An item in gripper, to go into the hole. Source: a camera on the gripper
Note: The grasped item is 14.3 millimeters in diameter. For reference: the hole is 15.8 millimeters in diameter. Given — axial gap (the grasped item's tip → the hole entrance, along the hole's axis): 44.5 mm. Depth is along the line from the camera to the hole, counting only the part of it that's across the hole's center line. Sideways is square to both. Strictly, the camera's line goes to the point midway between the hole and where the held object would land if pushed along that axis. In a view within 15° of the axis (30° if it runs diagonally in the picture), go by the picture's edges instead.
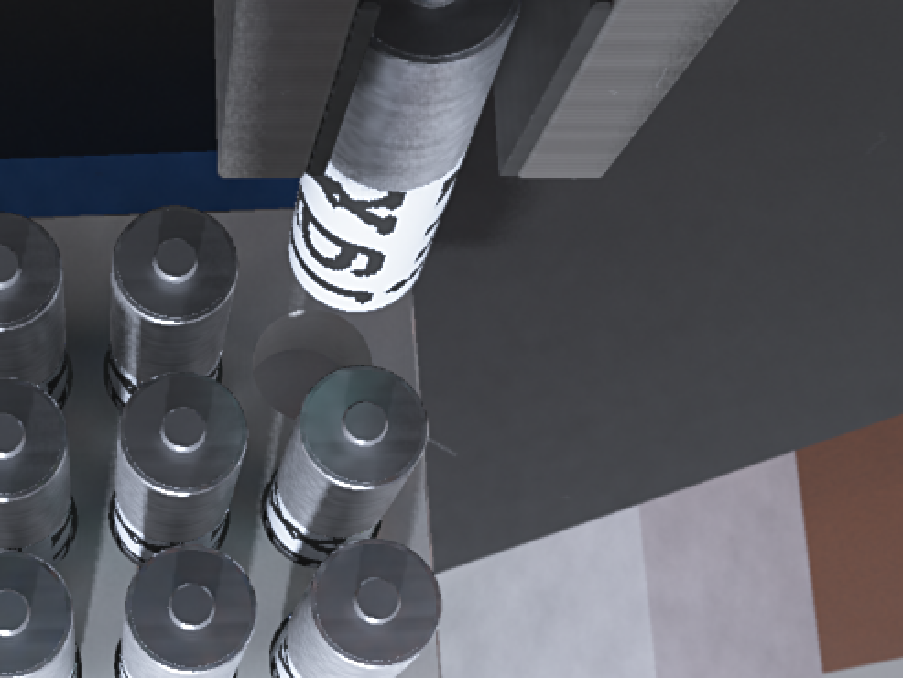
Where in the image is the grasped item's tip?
(356,249)
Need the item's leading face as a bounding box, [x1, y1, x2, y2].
[288, 187, 423, 311]
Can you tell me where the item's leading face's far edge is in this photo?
(377,190)
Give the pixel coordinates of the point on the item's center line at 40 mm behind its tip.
(412,49)
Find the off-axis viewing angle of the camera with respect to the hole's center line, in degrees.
21.2°
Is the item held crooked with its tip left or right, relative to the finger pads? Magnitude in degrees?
right, 3.3°
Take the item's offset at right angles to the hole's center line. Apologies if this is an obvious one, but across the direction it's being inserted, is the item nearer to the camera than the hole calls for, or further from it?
nearer
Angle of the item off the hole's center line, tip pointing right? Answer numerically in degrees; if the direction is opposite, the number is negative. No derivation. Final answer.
1.9
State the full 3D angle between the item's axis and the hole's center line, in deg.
1.9°
